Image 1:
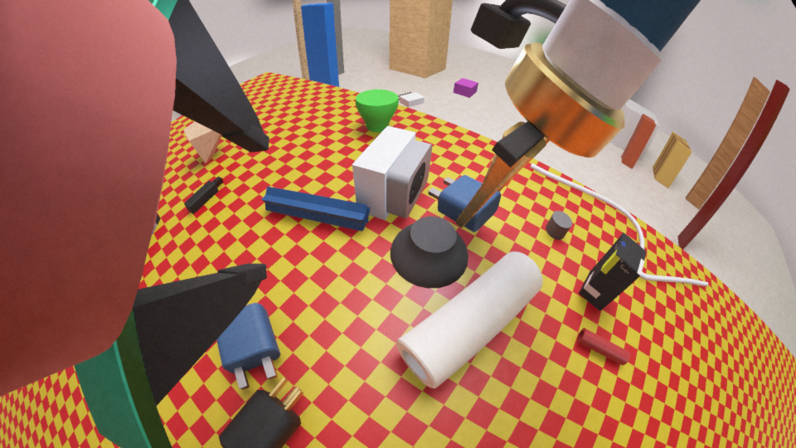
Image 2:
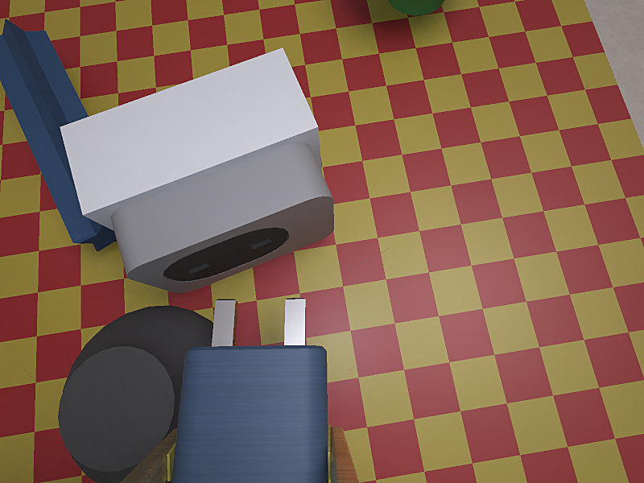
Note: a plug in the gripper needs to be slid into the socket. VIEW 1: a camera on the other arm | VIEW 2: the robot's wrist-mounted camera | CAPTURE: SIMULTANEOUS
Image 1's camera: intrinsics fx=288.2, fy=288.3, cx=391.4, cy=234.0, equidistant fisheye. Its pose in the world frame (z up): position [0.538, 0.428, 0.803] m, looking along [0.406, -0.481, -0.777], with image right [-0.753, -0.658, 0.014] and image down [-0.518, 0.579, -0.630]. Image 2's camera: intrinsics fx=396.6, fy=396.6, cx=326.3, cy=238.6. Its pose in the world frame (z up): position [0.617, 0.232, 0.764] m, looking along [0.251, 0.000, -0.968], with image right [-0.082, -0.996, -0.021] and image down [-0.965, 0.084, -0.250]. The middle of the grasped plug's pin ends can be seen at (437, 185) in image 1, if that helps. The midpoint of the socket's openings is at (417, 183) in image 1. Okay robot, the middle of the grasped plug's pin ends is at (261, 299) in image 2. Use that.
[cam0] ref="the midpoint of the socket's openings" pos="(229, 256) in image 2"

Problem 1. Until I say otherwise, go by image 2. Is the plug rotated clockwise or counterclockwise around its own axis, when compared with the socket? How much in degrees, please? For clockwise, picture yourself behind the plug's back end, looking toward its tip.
clockwise, 2 deg

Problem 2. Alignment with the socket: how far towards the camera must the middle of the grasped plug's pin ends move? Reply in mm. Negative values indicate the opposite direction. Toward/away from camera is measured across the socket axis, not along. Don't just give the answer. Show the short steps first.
Image 2: tip at (261, 299), socket at (229, 256)
Image 1: tip at (437, 185), socket at (417, 183)
Let g be the gap along the axis, d the offset away from image 2's camera, and s the offset to the right in image 2
s ≈ 4.9 mm
In image 2 it looks 16.3 mm out along the axis: 0.96 g + 0.28 d - 0.01 s = 16.3
In image 1 it looks -3.6 mm across the axis (down is positive): 0.84 d - 0.54 s = -3.6
Solving: g = 17.4 mm, d = -1.1 mm
Answer: -1.1

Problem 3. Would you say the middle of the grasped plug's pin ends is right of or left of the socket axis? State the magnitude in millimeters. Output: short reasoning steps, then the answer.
Tip at (261, 299), socket at (229, 256)
Gap along the axis ≈ 17.4 mm
Pushed straight in, it lands at (243, 250)
Its miss has a component of 15.3 px right
Scale that way ≈ 3.1 px/mm
Offset = 15.3 / 3.1 = 4.9 mm
Answer: right, 4.9 mm

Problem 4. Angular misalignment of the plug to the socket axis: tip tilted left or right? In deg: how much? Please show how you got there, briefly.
Tip at (261, 299)
50 mm back along its center line: (253, 478)
If it were straight, that would be at (319, 460)
The difference has a component of 68.5 px left
At about 3.69 px/mm, that's 68.5 / 3.69 = 18.6 mm
Its back end leans asin(18.6 / 50) = 22° that way, so its tip points right
Answer: right, 22 deg

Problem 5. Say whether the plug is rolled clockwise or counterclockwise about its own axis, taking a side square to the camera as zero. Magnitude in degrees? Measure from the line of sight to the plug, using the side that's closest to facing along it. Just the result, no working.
counterclockwise, 10 deg

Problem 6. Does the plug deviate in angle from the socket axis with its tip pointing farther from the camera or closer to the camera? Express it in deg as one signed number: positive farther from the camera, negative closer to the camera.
3
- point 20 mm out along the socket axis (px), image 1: (438, 189)
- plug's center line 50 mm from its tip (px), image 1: (485, 210)
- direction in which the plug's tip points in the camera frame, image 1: [-0.71, -0.49, 0.51]
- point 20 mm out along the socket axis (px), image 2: (249, 313)
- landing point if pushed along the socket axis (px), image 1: (419, 179)

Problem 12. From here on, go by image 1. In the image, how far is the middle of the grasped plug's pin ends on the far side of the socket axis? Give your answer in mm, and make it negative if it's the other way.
3.6

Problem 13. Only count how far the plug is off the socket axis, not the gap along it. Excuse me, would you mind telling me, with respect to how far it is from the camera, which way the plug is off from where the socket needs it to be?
Too far from the camera
